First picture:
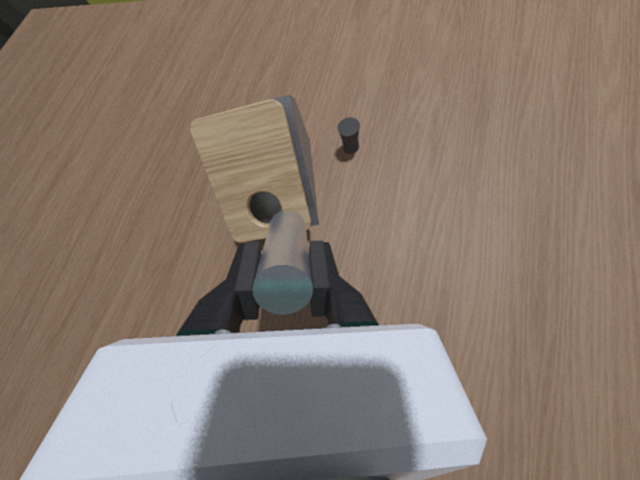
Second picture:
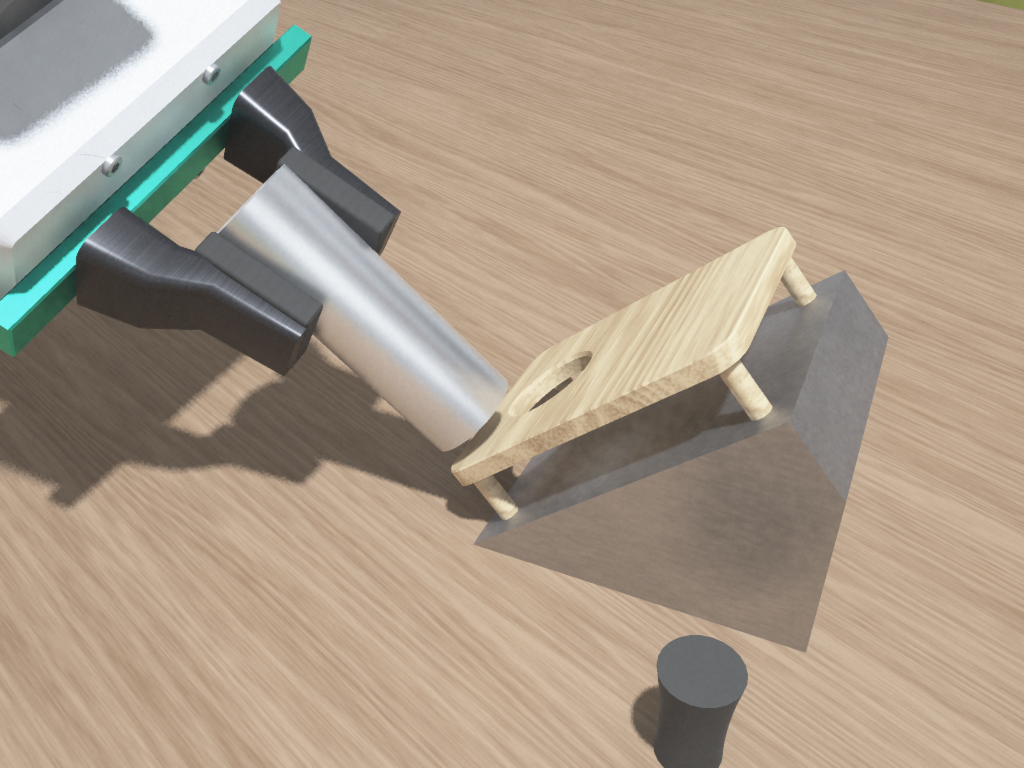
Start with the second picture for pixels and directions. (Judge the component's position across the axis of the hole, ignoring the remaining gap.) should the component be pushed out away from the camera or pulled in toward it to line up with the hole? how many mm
pushed out away from the camera, 2.6 mm
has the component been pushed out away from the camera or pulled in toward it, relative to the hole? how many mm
pulled in toward the camera, 2.6 mm
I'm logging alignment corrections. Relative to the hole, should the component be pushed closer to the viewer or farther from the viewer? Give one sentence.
It should be pushed farther from the viewer.
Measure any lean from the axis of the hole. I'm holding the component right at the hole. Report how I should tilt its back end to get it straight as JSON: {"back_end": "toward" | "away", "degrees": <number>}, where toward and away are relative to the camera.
{"back_end": "away", "degrees": 6}
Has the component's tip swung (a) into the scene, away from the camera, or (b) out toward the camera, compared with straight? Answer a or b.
a
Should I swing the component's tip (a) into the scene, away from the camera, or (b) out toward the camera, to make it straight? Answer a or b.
b
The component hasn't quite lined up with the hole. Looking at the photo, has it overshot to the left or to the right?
It has overshot to the left.
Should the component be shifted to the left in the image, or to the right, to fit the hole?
It should be shifted to the right.
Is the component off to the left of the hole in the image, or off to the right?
It's off to the left.
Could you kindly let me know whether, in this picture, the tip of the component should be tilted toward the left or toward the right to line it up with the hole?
The tip should be tilted toward the left.
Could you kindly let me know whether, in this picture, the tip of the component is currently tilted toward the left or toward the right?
The tip is tilted toward the right.
